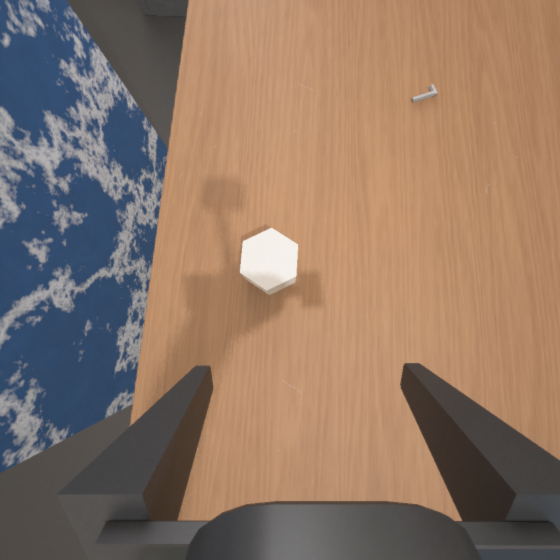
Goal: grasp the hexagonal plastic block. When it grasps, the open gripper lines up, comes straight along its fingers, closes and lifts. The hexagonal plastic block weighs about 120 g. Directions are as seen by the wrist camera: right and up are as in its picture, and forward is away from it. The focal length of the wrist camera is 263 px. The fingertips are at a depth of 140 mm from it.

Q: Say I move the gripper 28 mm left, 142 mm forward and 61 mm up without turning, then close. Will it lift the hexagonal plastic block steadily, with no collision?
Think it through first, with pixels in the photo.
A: Open fingertips: [220, 271] and [314, 269]
Their height above the table: 42 mm
Way in: clear.
The fingers overlap it by 8 mm from their tips.
Width at the pads: 60 mm
Once gripped, the pads press on it about 5° from head-on.
Weight: about 120 g
Center of mass: [270, 263]
The pads can hold that.
Answer: Yes
